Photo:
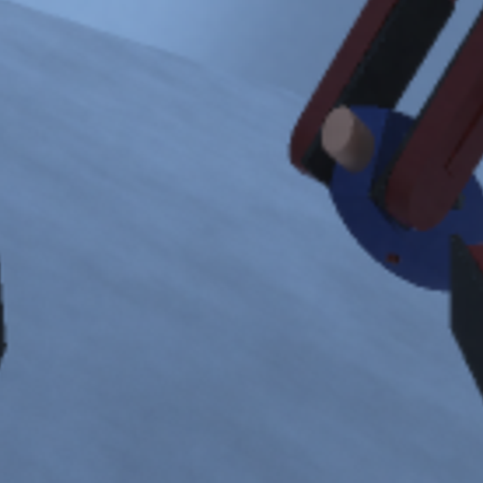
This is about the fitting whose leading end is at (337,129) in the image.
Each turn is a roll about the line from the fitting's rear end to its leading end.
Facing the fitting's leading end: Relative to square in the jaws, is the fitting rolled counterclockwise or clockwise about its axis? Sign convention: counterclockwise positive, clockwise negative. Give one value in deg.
19
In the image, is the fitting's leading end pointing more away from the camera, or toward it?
Toward
